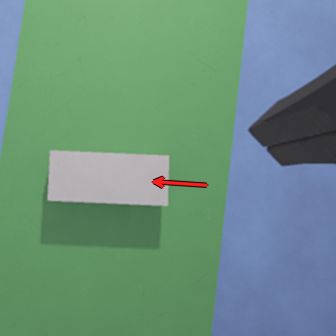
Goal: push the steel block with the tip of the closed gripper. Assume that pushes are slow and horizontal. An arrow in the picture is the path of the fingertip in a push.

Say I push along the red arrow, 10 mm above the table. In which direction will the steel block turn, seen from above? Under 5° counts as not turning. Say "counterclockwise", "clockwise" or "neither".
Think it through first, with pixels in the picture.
The push goes from (205, 185) to (154, 181).
In the picture, it goes mostly left.
The center of mass is at (107, 178).
The push's line passes through the center of mass.
Pushing left, through the center of mass, slides it with almost no turn.
Answer: neither
